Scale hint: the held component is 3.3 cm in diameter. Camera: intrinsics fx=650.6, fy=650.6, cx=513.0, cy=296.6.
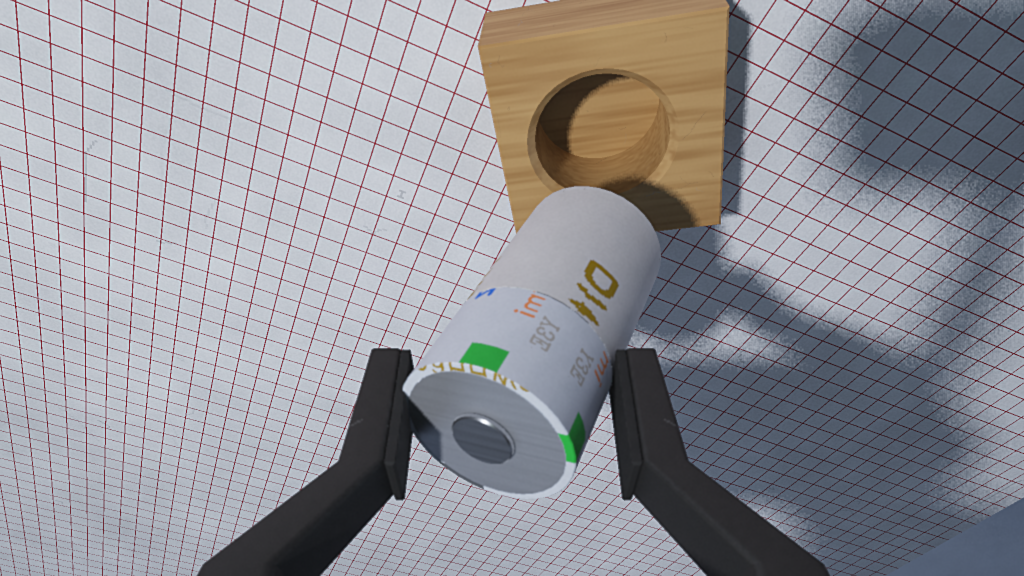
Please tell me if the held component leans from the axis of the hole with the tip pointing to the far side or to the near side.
far side
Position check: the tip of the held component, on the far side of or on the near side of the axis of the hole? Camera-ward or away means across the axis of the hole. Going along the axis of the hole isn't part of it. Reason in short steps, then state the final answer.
Tip at (592, 247), hole at (602, 142)
Gap along the axis ≈ 26.2 mm
Pushed straight in, it lands at (587, 189)
Its miss has a component of 45.0 px to the far side
Scale that way ≈ 3.38 px/mm
Offset = 45.0 / 3.38 = 13.3 mm
=> far side
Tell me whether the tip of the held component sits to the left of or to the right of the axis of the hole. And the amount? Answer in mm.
left, 4.9 mm
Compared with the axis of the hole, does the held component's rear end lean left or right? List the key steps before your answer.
Tip at (592, 247)
50 mm back along its center line: (509, 392)
If it were straight, that would be at (605, 412)
The difference has a component of 93.6 px left
At about 5.48 px/mm, that's 93.6 / 5.48 = 17.1 mm
Its rear end leans asin(17.1 / 50) = 20° that way, so its tip points right
=> left
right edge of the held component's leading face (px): (661, 253)
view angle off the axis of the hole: 28°
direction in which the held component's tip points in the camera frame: [0.39, -0.59, 0.71]
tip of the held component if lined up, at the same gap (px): (609, 197)
